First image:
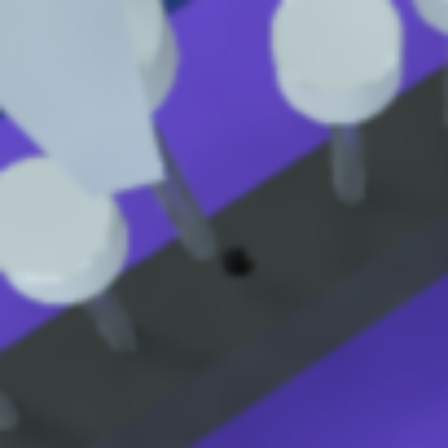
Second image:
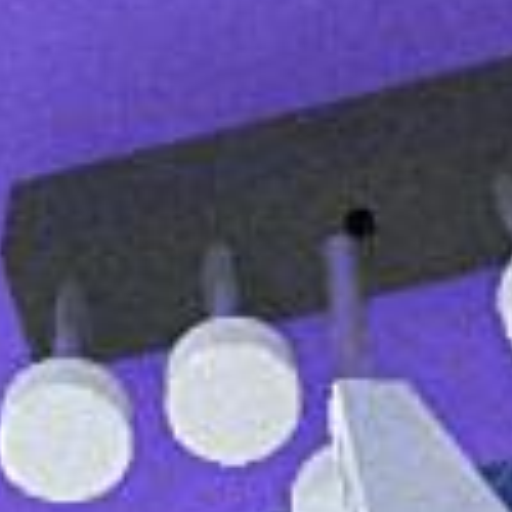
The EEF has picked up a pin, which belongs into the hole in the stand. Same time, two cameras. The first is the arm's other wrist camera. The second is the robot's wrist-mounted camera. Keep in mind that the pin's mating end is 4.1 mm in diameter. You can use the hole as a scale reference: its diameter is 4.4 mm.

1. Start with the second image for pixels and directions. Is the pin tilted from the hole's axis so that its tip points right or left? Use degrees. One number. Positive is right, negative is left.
4
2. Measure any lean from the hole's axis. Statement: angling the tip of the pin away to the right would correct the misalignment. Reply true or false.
false
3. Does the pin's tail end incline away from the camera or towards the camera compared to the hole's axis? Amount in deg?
Away, 3°
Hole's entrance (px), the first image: (237, 261)
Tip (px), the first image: (202, 244)
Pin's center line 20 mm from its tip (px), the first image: (171, 189)
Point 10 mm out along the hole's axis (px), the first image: (228, 232)
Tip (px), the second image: (339, 248)
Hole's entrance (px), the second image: (361, 224)
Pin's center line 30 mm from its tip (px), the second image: (354, 374)
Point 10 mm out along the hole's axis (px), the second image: (371, 255)
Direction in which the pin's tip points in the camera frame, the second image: [0.10, -0.45, 0.89]
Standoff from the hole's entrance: 8.5 mm
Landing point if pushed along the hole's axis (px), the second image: (332, 222)
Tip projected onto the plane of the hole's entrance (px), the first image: (211, 269)
